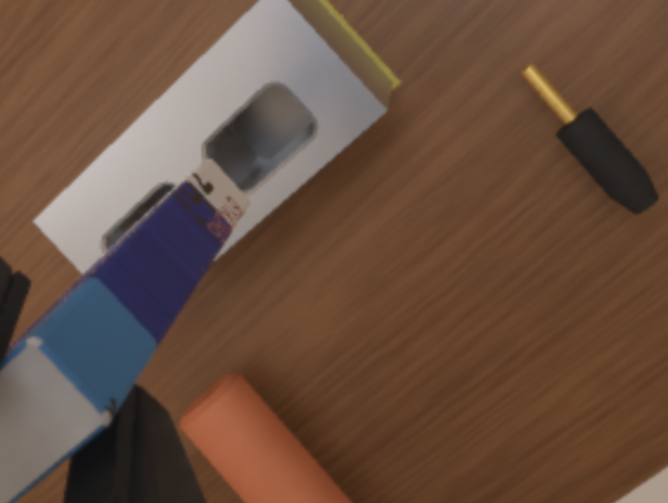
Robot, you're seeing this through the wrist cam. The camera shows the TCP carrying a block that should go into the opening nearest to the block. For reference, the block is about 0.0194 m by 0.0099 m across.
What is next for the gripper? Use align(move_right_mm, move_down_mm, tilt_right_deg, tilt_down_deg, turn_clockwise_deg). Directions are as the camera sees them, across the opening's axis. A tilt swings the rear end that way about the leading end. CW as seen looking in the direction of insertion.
align(-0.1, 1.5, 0, 0, 0)
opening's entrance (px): (258, 140)
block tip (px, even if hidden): (186, 219)
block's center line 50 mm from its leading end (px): (90, 333)
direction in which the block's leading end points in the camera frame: [0.23, -0.27, 0.93]
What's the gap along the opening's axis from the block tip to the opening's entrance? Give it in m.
Can't tell exactly when looking along the axis: roughly 0.0700 to 0.0940 m. A side view would settle it.
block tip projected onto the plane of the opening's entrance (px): (259, 133)
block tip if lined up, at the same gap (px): (185, 228)
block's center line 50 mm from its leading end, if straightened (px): (89, 333)
